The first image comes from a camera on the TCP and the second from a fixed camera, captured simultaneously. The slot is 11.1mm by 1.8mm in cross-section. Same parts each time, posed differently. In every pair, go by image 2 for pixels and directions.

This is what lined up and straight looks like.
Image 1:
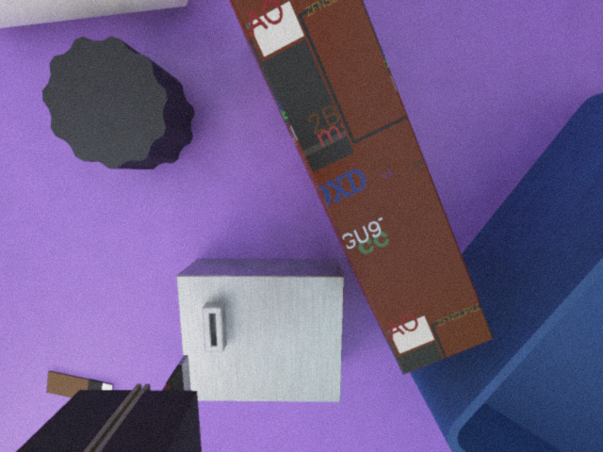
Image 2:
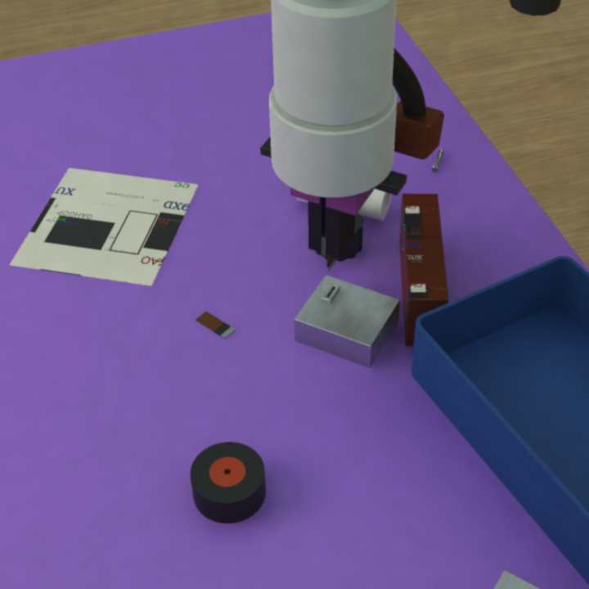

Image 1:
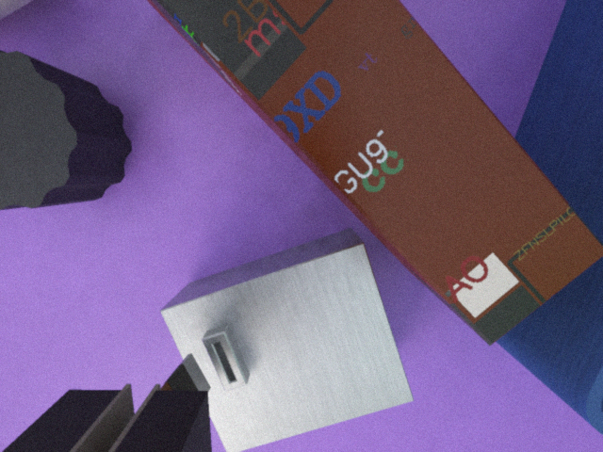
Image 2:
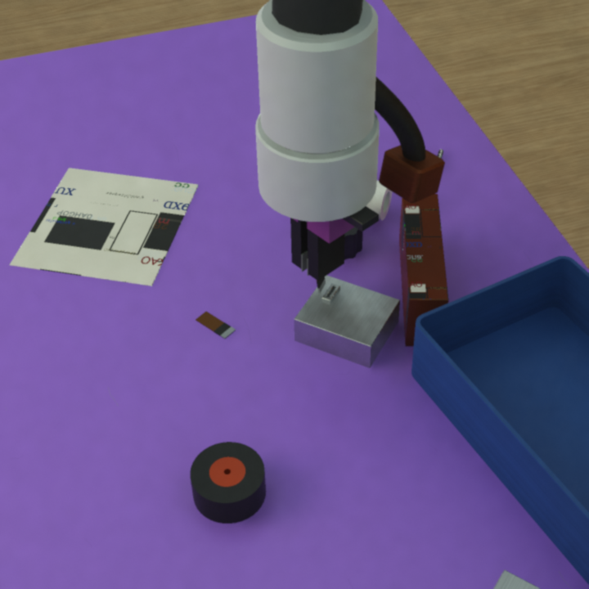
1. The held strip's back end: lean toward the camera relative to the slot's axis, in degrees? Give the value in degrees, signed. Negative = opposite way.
-4

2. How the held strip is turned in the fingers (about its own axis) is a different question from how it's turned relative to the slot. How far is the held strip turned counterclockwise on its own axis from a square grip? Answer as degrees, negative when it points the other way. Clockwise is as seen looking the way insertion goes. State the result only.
25

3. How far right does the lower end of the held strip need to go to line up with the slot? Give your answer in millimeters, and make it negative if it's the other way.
5.8

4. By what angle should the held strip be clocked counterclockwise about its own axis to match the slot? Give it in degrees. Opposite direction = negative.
-5

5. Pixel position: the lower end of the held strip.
(322, 288)

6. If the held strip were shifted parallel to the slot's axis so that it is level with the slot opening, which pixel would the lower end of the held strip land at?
(322, 288)

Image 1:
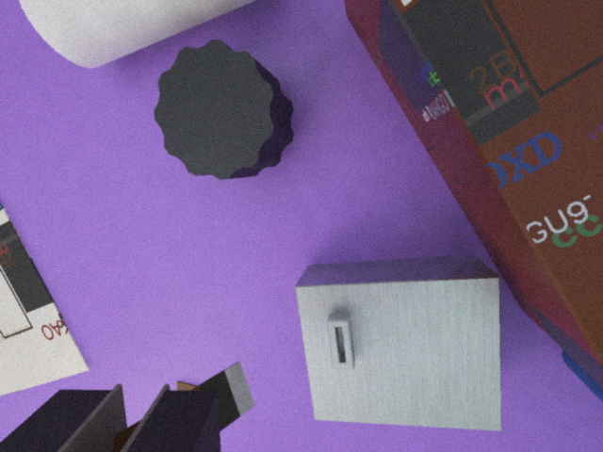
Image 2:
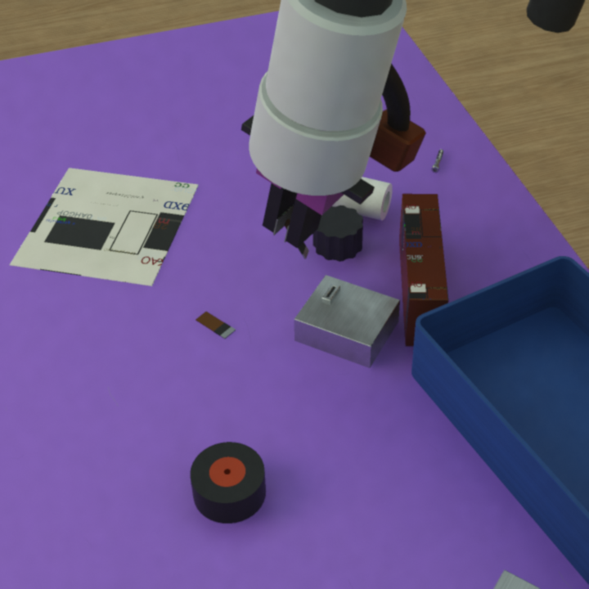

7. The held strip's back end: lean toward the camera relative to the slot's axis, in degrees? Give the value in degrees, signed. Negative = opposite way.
-16

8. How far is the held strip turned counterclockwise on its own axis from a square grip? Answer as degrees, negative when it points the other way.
30

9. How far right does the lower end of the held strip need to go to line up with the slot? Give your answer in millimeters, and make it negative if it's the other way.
15.6

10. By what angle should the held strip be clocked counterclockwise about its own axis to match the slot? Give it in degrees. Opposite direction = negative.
-19

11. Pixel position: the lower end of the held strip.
(306, 255)

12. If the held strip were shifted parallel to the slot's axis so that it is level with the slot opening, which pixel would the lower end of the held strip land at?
(307, 279)
